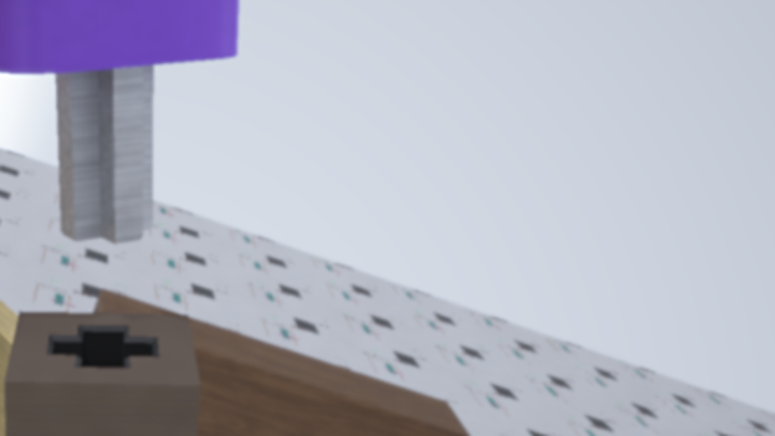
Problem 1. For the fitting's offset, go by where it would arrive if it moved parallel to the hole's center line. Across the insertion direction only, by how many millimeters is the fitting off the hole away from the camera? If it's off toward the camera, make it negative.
+4.4 mm
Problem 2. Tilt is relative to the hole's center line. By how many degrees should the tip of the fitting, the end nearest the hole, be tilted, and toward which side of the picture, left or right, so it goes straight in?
2° to the left
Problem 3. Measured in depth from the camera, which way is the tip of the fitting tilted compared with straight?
Toward the camera
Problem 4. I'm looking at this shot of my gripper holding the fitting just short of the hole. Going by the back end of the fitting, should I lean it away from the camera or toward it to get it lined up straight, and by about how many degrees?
Toward the camera, 2°
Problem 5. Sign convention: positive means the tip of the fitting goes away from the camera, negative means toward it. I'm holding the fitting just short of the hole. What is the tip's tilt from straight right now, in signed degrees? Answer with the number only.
-2
